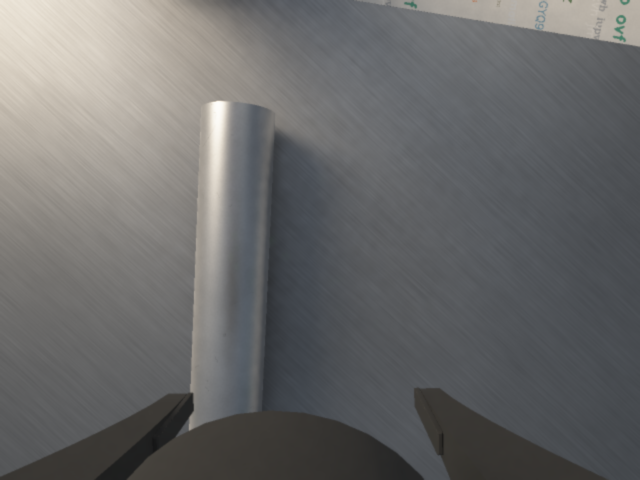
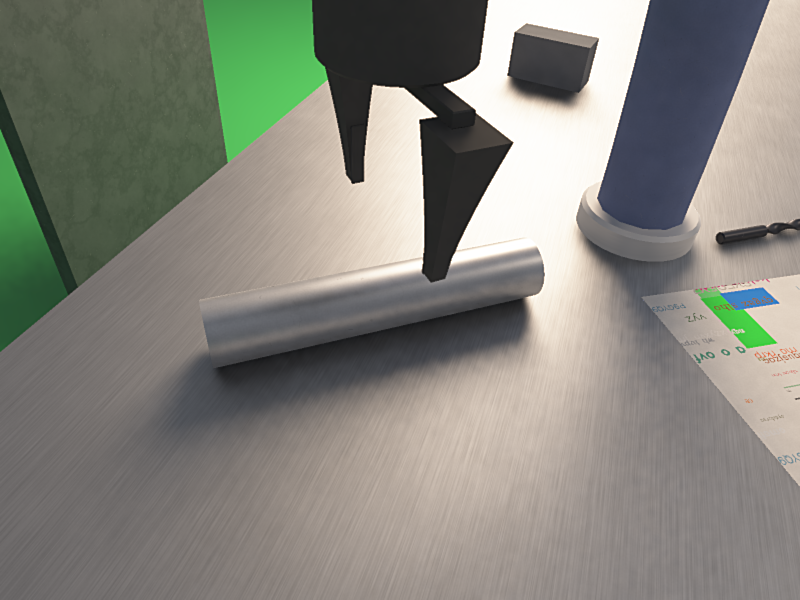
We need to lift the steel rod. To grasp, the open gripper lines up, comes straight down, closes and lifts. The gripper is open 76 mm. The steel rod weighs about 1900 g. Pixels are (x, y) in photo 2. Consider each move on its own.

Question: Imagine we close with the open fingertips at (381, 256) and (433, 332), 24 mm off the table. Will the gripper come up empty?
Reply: Yes

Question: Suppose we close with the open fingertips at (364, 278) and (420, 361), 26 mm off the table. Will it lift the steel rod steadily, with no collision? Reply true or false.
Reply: false

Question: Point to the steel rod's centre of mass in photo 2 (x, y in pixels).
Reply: (380, 297)
